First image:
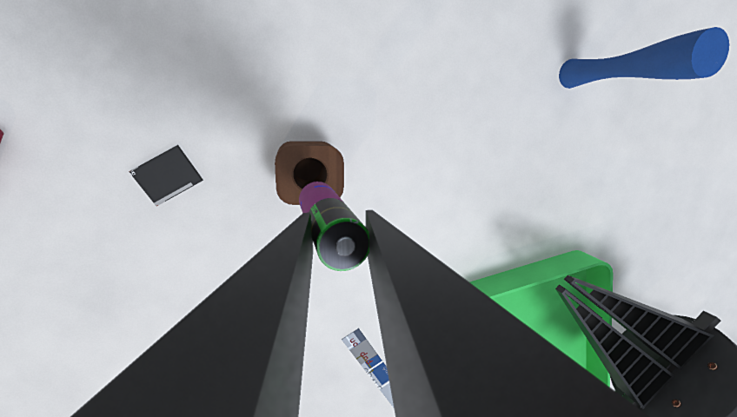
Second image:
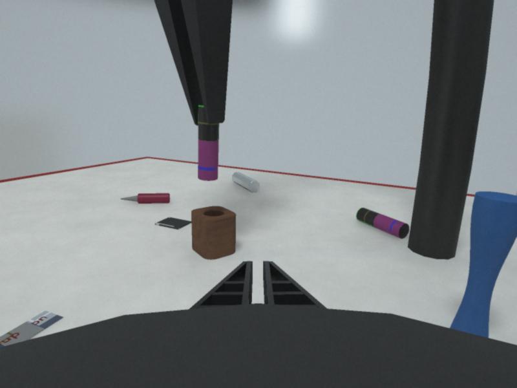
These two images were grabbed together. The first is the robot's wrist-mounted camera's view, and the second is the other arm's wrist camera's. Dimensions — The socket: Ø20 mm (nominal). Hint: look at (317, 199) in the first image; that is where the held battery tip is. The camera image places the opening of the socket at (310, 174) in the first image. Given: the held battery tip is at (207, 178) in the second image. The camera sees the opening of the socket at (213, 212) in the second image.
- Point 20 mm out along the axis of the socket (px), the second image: (213, 192)
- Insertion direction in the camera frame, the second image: [-0.03, 0.97, 0.26]
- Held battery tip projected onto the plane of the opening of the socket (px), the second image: (208, 214)
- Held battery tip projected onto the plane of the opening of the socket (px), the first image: (313, 186)
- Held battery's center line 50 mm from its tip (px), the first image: (336, 231)
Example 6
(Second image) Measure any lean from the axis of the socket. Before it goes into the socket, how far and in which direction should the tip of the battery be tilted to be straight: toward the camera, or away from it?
3° toward the camera
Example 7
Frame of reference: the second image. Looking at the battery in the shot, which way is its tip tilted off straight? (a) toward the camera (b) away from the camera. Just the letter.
b
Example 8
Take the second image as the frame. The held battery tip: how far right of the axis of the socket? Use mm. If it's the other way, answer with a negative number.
-5
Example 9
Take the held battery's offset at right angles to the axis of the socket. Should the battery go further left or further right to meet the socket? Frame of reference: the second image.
right
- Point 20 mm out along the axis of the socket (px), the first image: (312, 180)
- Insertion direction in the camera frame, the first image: [-0.22, -0.26, 0.94]
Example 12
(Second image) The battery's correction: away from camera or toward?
Away from the camera.
